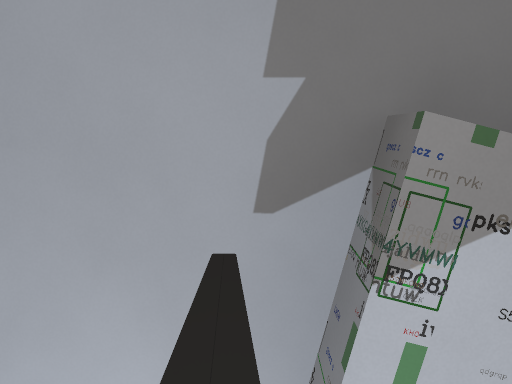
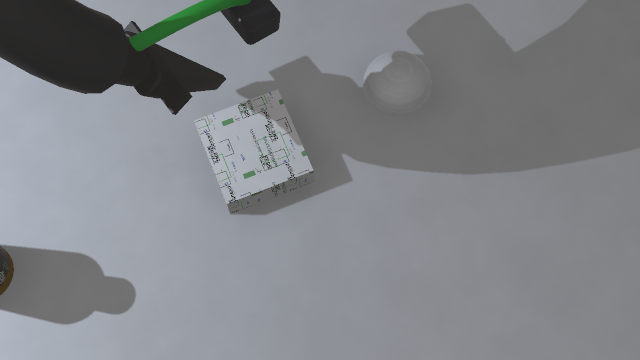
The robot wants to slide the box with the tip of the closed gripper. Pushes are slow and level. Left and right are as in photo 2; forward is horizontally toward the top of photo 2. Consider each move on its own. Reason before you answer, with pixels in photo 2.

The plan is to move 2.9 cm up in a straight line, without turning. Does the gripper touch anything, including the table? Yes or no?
Path of the gripper's tip: (220, 82) to (217, 68)
Height above the table: 2.1 cm to 5.0 cm
Nothing is in the way.
Answer: No

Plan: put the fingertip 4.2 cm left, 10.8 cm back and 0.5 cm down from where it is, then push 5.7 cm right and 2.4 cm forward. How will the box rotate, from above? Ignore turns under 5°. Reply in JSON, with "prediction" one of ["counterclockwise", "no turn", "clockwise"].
Center of mass: (254, 151)
Path: (174, 182) to (232, 159)
Looking along the push, its line passes 0.1 cm right of the center of mass.
That leaves almost no lever to turn it.
Answer: {"prediction": "no turn"}

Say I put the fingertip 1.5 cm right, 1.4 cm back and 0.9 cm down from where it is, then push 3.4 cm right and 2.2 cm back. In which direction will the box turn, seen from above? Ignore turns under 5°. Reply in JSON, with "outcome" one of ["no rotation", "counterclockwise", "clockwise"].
Center of mass: (254, 151)
Path: (236, 98) to (268, 117)
Looking along the push, its line passes 3.9 cm left of the center of mass.
Pushing on the left turns it clockwise.
Answer: {"outcome": "clockwise"}
